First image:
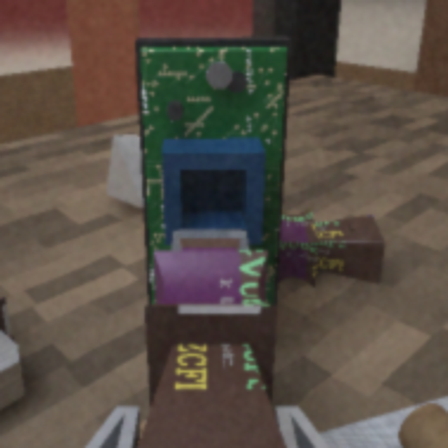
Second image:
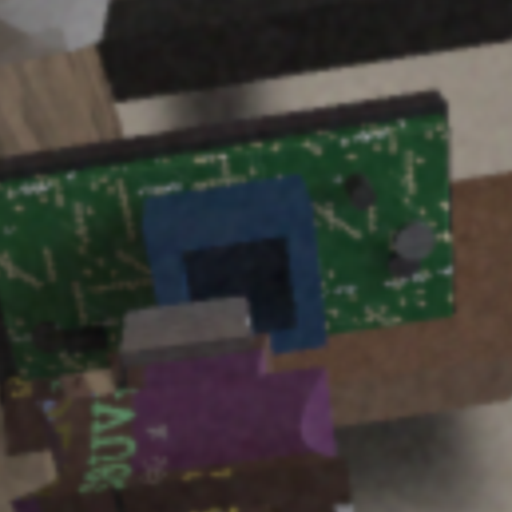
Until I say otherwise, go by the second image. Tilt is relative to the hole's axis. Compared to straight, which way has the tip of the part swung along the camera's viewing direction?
Away from the camera

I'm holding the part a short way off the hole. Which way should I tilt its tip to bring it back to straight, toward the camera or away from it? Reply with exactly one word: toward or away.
toward

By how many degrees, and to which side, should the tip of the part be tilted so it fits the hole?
2° to the left

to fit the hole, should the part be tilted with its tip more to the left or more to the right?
left

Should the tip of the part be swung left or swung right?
It should be swung left.

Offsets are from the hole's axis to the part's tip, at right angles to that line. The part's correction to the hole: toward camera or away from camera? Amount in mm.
Away from camera, 1.3 mm.

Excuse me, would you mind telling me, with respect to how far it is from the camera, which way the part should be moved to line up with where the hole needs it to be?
Farther from the camera

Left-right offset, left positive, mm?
7.9 mm

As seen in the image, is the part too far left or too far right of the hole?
Too far left

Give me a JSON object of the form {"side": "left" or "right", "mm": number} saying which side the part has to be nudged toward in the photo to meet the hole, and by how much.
{"side": "right", "mm": 7.9}
